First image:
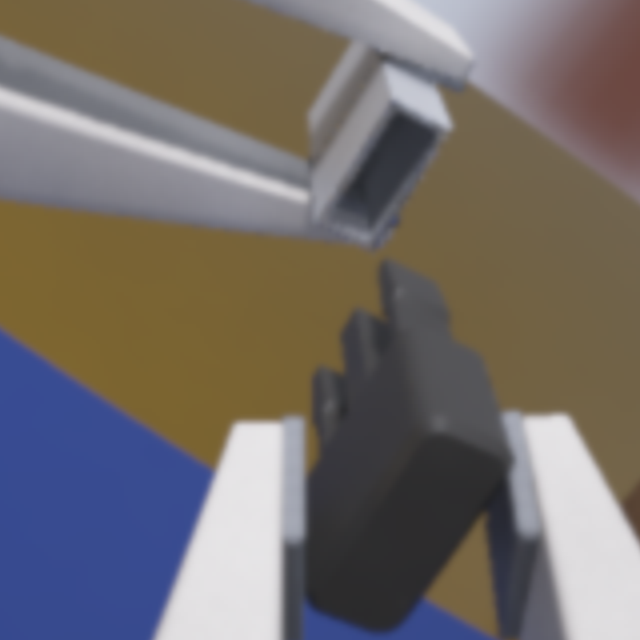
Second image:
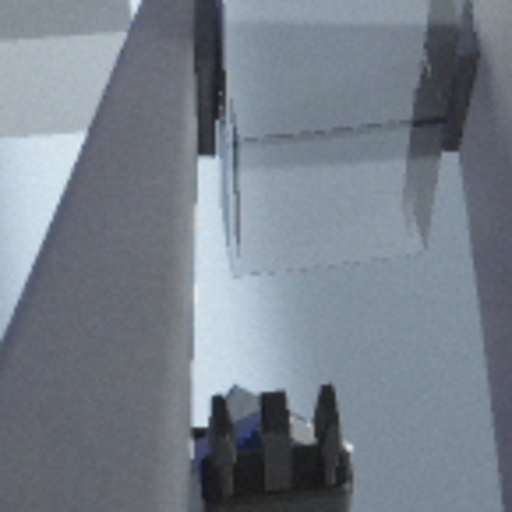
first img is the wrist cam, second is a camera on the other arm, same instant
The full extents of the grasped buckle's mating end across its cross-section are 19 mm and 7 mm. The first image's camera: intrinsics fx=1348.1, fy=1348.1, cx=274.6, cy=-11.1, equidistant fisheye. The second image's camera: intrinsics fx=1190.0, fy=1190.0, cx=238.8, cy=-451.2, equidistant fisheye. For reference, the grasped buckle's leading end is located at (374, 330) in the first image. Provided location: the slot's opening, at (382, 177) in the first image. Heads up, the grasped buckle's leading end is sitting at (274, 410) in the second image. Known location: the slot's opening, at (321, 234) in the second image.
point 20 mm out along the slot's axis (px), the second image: (316, 322)

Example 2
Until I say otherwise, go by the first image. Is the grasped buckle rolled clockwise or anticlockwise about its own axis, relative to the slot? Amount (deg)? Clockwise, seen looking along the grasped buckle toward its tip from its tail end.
anticlockwise, 1.7°
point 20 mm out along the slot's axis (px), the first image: (393, 229)
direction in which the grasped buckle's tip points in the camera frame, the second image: [-0.03, -0.93, -0.37]

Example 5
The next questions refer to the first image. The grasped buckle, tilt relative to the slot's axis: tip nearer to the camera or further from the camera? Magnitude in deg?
further, 0.6°
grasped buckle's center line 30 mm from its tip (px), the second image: (276, 489)
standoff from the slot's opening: 41.8 mm
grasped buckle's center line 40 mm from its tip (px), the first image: (406, 521)
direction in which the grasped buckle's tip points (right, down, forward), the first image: [0.00, -0.19, 0.98]

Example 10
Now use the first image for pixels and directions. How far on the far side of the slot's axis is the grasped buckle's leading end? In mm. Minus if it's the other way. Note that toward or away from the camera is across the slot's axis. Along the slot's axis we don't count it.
3.2
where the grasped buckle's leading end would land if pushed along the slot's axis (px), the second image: (278, 248)
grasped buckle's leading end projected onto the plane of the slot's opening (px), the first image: (356, 202)

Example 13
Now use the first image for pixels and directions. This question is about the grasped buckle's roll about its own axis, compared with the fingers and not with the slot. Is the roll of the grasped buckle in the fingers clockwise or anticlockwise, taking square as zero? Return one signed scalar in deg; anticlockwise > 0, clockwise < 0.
-28.6
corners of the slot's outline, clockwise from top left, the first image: (395, 108), (440, 133), (370, 243), (326, 220)
